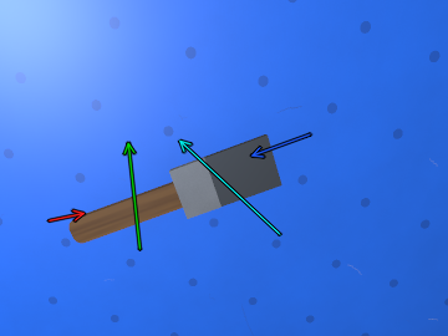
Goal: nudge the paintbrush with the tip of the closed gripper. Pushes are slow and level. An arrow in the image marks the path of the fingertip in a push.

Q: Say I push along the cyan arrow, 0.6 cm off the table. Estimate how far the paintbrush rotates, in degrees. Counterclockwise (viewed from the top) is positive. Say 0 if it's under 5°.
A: 40
